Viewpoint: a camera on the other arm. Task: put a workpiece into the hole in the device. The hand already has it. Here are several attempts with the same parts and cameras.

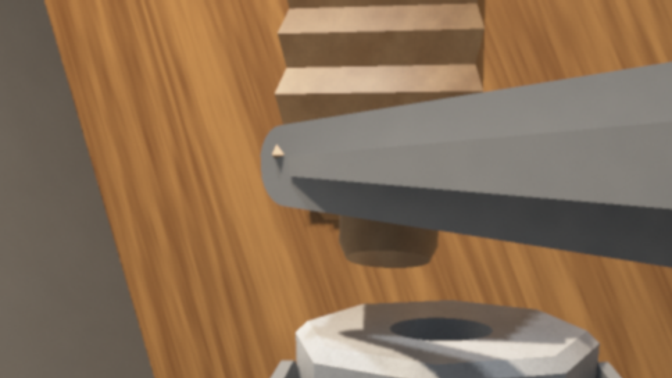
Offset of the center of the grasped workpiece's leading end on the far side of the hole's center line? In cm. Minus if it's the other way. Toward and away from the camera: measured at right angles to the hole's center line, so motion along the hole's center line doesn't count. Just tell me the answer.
-0.02
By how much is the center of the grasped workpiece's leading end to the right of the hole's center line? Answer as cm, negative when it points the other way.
-0.99
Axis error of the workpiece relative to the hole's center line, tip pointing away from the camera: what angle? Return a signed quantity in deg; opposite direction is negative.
-19
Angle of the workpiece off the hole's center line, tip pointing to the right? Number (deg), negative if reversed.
-1
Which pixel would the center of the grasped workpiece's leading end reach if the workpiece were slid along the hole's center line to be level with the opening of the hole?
(387, 328)
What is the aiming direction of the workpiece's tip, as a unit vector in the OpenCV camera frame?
[-0.03, 1.00, -0.07]
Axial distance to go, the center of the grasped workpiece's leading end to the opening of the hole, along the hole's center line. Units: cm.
1.27 cm

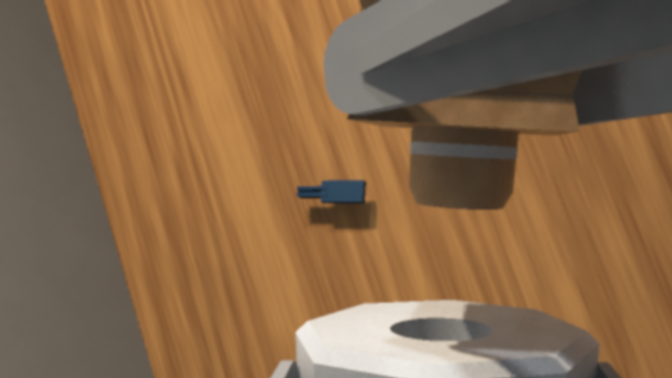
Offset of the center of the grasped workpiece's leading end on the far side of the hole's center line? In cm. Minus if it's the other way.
-0.31
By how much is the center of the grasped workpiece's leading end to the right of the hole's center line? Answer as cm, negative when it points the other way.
0.27
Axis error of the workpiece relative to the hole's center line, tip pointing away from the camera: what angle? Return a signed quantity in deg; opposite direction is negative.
2
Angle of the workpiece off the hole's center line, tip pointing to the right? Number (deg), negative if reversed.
-2
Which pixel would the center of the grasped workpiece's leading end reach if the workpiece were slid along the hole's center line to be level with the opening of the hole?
(455, 332)
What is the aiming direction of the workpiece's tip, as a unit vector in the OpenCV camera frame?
[-0.05, 0.96, 0.29]
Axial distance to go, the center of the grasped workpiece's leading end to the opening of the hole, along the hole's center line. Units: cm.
2.28 cm

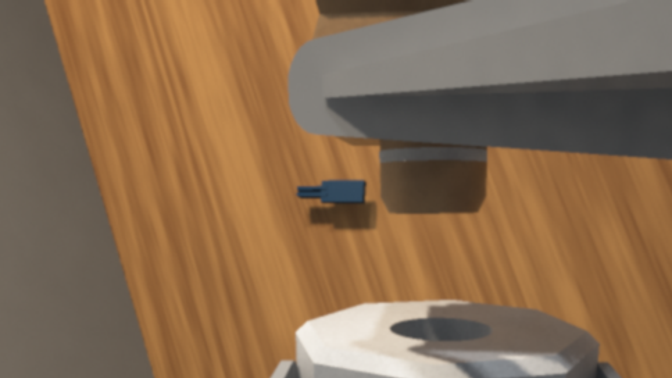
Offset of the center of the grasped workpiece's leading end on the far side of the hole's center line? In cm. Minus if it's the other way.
-0.54
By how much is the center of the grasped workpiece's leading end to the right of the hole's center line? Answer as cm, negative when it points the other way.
-0.18
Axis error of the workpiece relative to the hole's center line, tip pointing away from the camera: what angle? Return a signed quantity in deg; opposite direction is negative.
-3
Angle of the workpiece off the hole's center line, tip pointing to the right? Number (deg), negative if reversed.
1
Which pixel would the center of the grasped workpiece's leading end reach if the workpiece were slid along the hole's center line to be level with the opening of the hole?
(430, 335)
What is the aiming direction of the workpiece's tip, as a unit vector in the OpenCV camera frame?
[0.01, 0.98, 0.21]
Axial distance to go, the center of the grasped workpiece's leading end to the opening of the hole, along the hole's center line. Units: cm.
2.16 cm

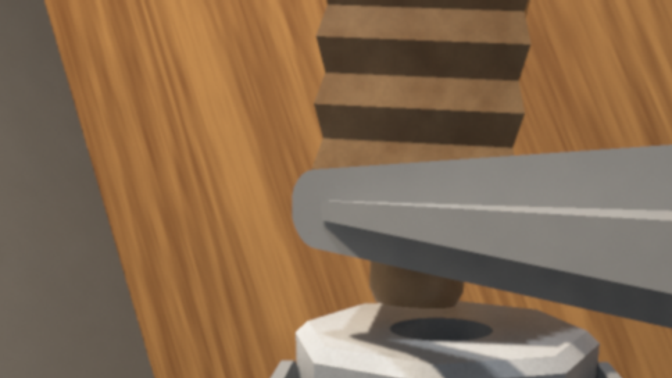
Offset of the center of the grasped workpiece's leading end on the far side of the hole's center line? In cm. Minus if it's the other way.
0.43
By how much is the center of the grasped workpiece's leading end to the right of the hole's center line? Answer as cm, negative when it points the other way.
-0.49
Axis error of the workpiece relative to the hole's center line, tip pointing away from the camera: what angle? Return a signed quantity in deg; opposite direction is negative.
-4
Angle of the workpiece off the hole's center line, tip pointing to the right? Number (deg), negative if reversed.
-3
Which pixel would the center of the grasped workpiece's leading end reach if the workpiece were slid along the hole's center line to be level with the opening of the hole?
(415, 323)
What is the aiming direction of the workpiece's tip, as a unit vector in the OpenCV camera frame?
[-0.06, 0.98, 0.19]
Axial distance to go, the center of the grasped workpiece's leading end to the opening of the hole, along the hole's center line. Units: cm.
0.40 cm

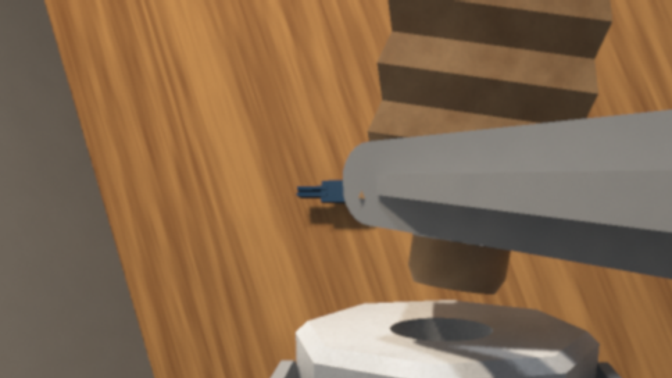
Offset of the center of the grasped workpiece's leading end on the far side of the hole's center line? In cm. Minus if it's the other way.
-0.03
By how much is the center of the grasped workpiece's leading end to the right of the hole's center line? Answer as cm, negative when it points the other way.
0.22
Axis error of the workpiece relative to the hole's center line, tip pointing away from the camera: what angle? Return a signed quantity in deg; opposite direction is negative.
-5
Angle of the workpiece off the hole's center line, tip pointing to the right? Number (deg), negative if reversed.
-8
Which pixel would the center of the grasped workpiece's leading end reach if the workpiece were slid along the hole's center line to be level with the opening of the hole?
(452, 329)
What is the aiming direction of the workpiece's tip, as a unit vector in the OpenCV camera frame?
[-0.15, 0.97, 0.18]
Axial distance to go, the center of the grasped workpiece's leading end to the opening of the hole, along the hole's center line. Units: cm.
0.80 cm

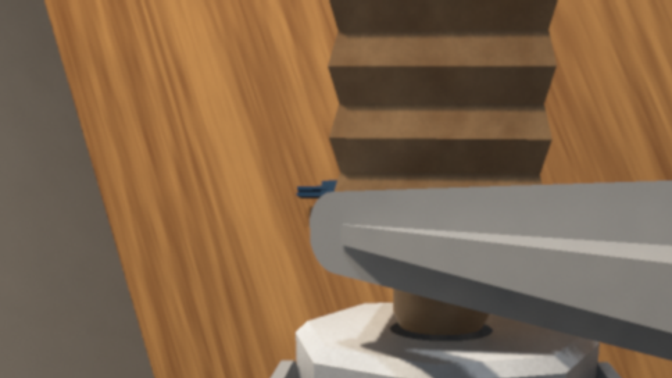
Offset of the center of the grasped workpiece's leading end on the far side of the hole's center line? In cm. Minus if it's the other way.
0.00
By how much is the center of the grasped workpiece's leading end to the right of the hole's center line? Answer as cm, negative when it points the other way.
0.00
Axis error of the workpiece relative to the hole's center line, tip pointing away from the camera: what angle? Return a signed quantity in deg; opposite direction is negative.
0
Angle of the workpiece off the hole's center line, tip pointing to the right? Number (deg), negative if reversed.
0
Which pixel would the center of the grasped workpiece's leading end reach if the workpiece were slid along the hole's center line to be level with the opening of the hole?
(441, 328)
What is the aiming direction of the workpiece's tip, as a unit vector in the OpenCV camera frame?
[-0.01, 0.97, 0.26]
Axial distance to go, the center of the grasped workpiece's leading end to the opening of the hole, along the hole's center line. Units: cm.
0.06 cm

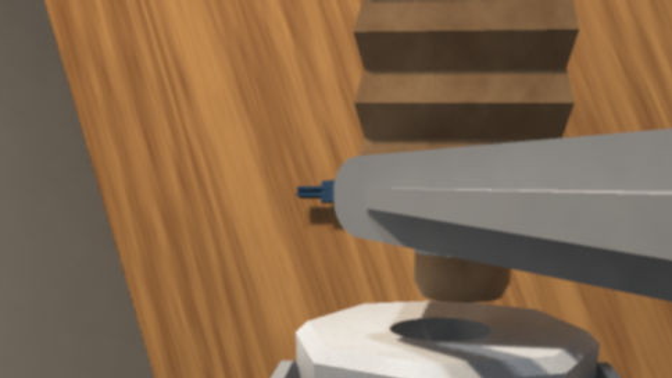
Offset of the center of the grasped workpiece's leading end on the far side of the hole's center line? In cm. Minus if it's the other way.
0.32
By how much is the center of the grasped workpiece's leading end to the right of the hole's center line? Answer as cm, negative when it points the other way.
0.36
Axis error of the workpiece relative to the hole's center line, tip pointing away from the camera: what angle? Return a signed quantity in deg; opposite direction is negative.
0
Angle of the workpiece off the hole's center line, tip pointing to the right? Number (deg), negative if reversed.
0
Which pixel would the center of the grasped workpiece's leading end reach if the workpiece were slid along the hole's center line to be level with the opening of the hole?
(460, 325)
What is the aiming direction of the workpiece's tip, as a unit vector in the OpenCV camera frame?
[-0.01, 0.97, 0.26]
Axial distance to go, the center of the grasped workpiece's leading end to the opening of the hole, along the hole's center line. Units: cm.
0.59 cm

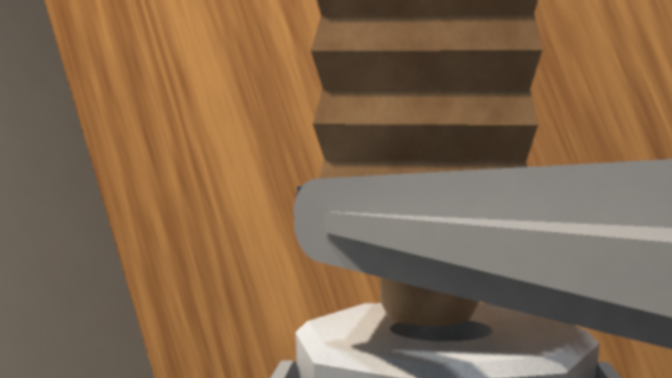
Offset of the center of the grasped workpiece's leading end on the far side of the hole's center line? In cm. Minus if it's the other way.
-0.10
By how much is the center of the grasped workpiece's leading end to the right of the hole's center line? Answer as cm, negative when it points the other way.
-0.23
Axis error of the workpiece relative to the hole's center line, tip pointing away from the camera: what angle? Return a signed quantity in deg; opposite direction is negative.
0
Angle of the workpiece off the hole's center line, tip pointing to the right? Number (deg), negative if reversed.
0
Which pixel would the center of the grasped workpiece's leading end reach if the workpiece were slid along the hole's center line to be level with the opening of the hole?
(428, 329)
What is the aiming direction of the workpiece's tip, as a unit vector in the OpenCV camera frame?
[-0.01, 0.97, 0.26]
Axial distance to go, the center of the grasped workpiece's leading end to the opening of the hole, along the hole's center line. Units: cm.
0.25 cm
